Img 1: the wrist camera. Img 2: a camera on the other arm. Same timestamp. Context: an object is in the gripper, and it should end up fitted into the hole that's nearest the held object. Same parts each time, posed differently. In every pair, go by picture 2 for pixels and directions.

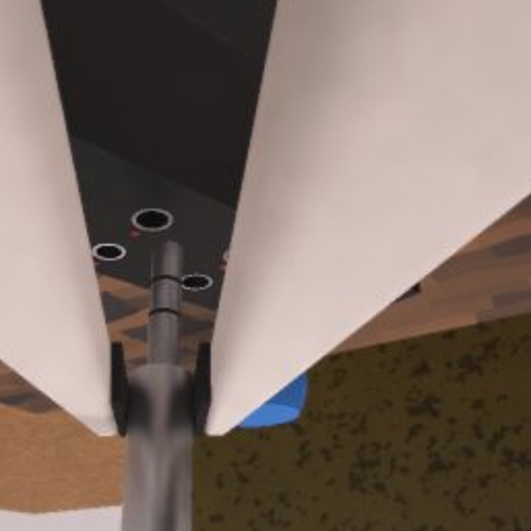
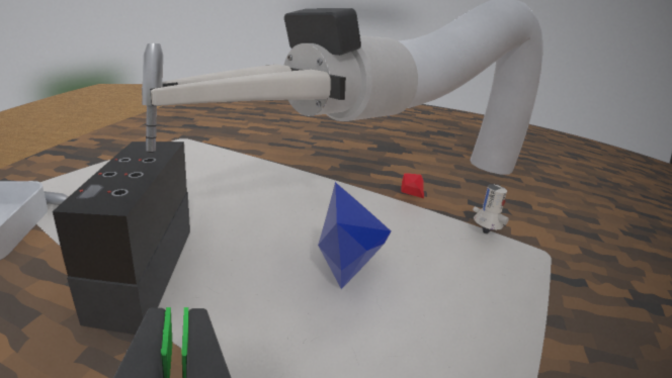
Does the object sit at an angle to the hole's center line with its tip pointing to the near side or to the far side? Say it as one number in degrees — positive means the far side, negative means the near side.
-4

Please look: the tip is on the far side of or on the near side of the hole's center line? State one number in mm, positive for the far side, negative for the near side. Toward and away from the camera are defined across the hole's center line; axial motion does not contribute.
-3

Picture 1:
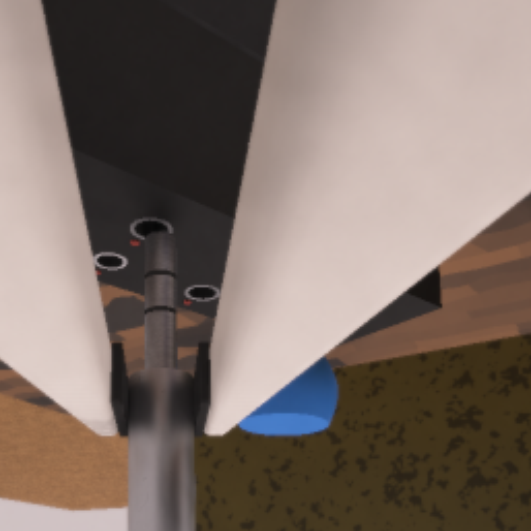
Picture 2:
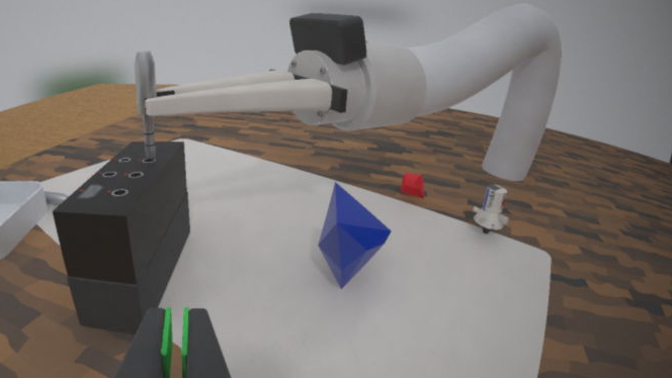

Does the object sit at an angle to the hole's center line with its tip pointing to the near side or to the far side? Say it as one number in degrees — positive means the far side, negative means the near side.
2

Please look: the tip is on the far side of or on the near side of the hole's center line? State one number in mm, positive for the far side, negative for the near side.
-2
